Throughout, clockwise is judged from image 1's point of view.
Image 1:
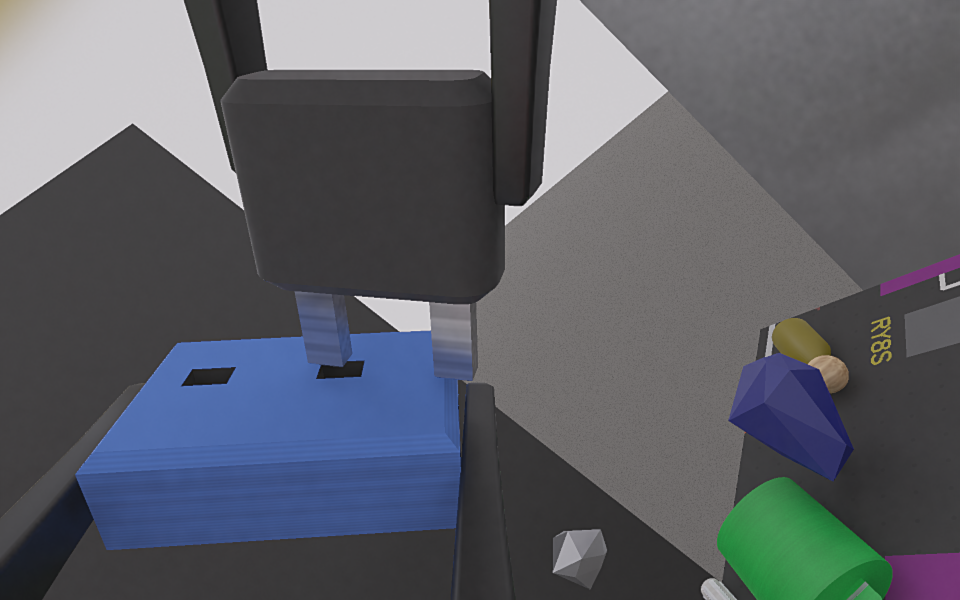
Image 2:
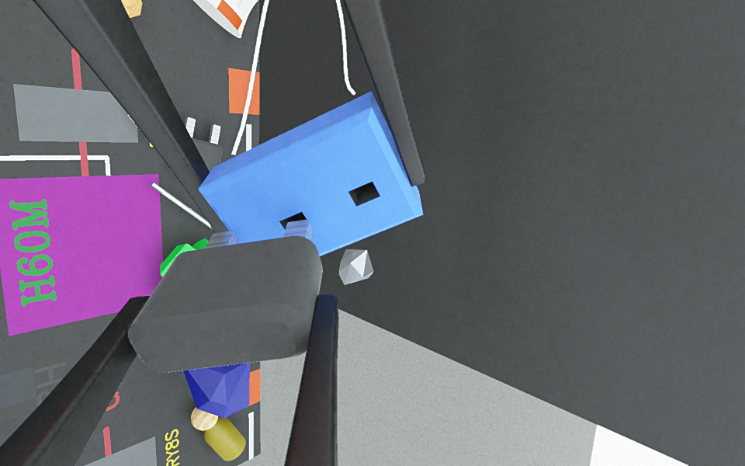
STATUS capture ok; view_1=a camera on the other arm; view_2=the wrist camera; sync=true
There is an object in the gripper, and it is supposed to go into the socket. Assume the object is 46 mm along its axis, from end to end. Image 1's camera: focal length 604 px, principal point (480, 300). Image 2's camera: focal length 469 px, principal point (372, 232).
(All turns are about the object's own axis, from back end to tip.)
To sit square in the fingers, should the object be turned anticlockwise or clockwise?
clockwise
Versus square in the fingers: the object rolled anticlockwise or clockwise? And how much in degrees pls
9° anticlockwise
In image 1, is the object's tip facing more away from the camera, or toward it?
away
